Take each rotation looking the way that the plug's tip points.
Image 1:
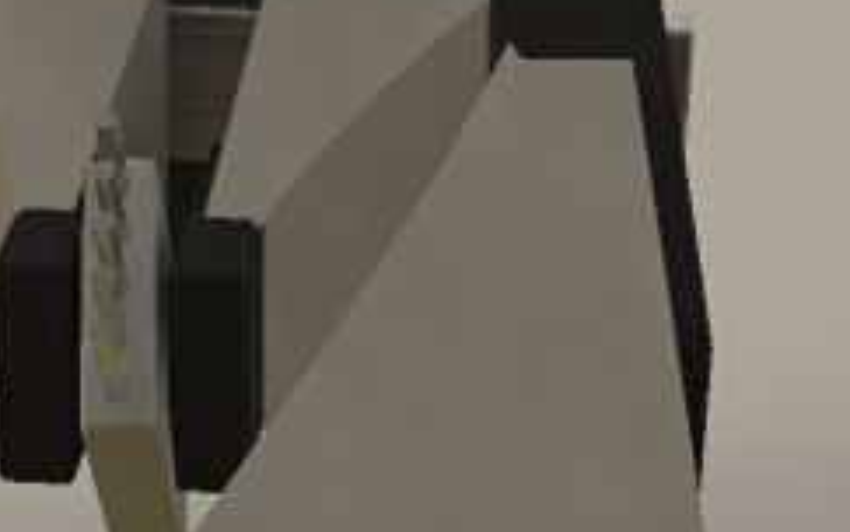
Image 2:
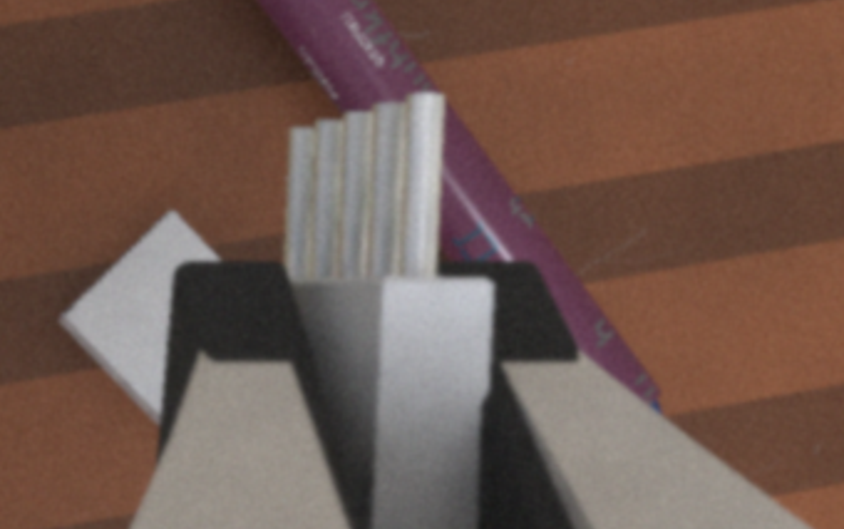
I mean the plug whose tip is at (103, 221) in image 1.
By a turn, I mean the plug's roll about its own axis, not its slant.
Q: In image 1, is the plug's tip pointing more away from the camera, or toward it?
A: Toward
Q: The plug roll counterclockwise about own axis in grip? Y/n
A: No
